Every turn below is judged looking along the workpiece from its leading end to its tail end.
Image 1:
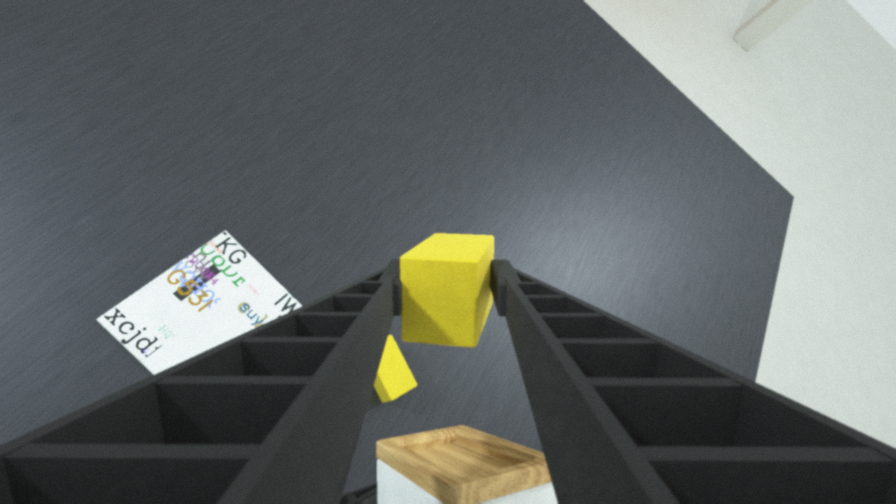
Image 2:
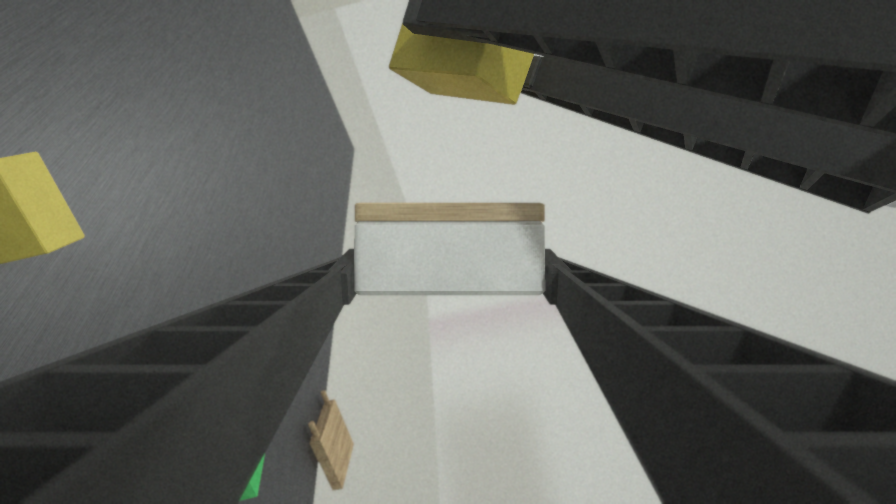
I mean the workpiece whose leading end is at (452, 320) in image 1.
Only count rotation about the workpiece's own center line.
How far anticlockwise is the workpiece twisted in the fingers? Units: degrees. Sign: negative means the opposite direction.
+11.8
